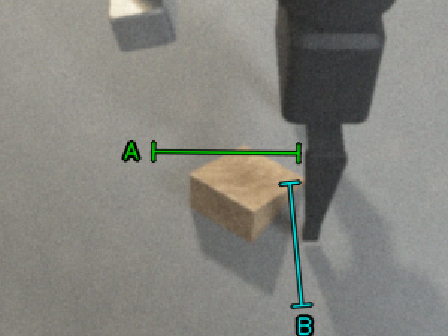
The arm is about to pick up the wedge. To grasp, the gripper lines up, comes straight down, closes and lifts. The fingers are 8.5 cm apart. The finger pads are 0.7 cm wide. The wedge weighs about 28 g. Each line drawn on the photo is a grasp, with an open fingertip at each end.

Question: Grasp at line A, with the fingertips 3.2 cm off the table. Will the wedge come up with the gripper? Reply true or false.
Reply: false
